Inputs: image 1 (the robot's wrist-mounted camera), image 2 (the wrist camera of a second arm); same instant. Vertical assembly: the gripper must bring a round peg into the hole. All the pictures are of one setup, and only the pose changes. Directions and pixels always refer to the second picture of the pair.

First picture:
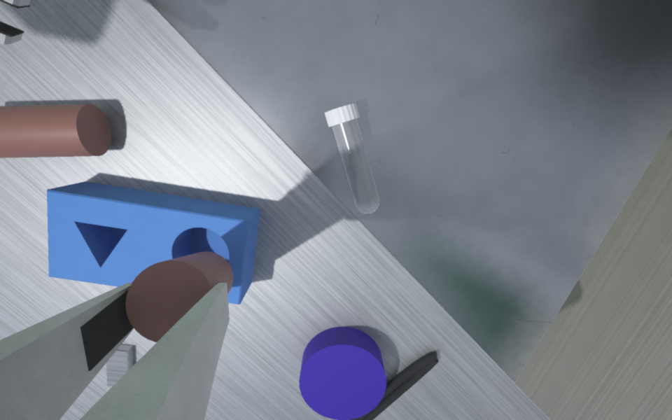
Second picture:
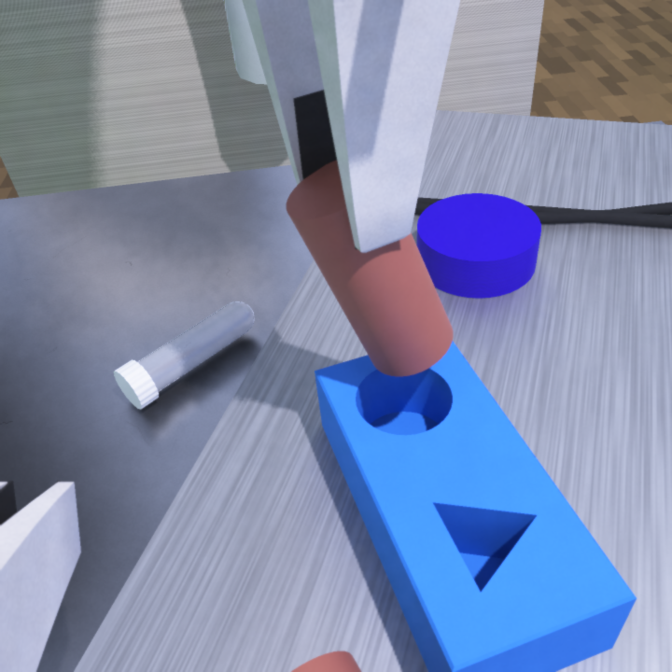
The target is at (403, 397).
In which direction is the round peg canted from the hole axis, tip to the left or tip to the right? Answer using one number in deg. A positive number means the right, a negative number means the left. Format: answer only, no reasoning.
19.6
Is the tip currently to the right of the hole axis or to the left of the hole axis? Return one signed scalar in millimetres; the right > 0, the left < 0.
2.7
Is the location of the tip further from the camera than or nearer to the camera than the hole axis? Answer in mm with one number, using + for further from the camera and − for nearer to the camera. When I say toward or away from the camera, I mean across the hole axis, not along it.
10.8
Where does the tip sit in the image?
(411, 343)
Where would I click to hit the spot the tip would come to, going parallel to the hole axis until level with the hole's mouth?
(411, 375)

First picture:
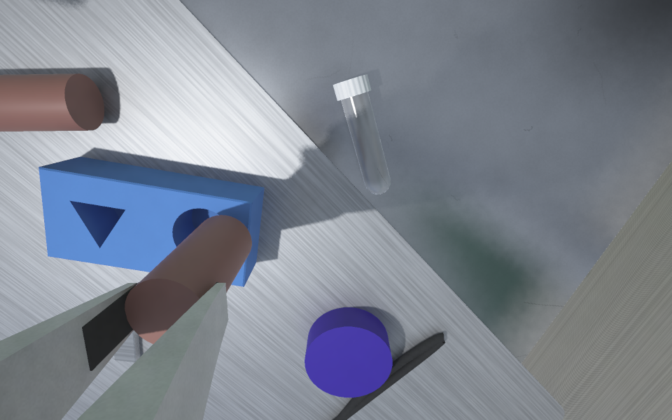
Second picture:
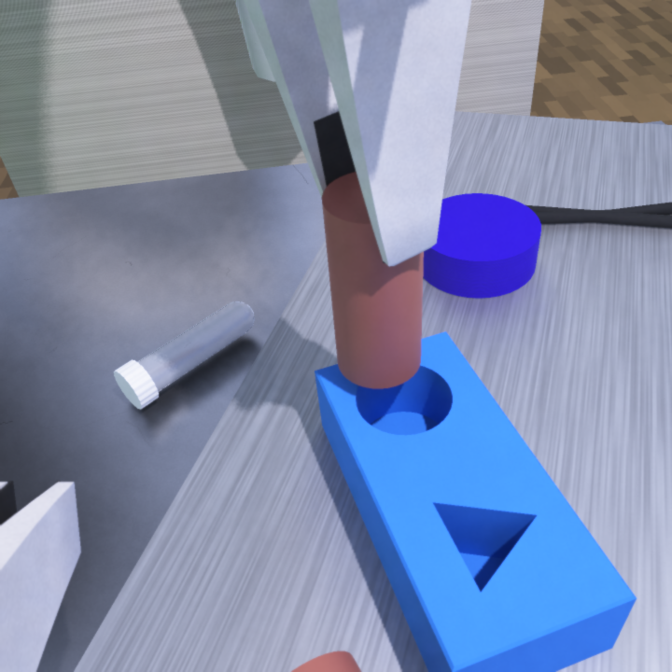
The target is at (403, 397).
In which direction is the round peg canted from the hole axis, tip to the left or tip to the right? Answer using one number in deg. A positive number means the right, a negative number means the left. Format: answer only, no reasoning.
-0.4
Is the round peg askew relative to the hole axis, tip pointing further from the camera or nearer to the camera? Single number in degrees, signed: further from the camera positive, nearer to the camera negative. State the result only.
0.2
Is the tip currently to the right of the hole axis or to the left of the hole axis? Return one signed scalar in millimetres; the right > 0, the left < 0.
-8.2
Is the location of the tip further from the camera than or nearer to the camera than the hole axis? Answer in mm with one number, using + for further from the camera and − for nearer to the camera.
12.4
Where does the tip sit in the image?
(379, 358)
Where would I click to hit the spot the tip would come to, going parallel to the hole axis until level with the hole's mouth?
(379, 372)

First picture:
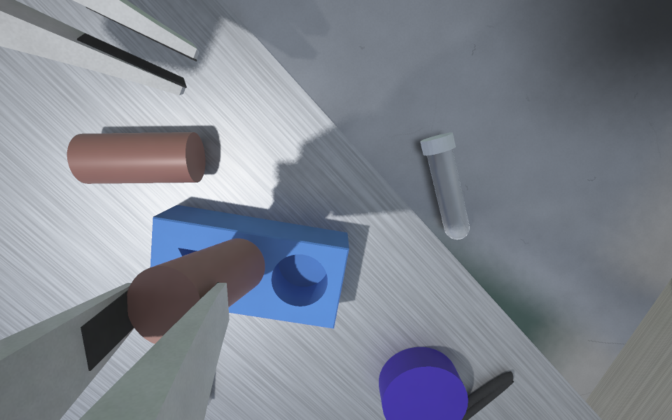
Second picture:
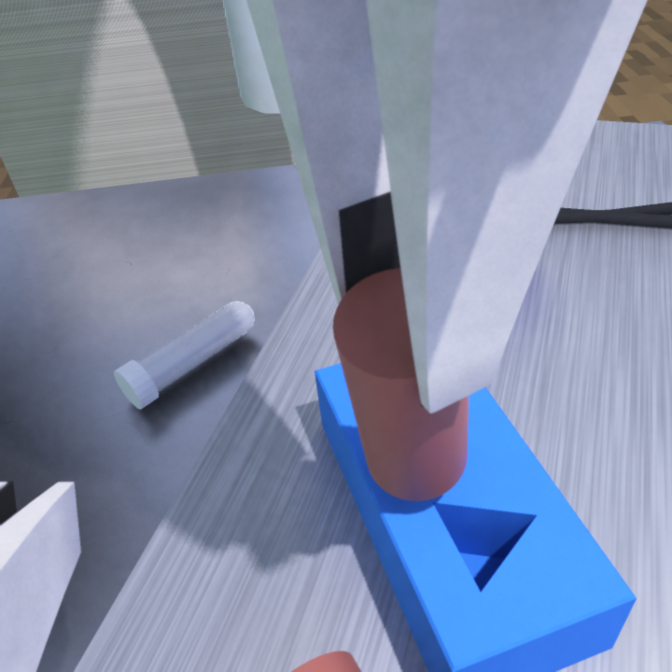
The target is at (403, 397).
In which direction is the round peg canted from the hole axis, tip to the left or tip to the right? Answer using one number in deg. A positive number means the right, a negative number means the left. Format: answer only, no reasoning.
3.2
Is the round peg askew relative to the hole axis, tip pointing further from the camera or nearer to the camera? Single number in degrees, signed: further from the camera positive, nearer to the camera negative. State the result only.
12.1
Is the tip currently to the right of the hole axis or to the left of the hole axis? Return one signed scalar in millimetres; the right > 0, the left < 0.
3.8
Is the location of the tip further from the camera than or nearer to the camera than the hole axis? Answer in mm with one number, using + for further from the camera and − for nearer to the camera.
-34.8
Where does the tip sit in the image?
(416, 453)
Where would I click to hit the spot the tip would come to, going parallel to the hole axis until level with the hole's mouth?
(415, 480)
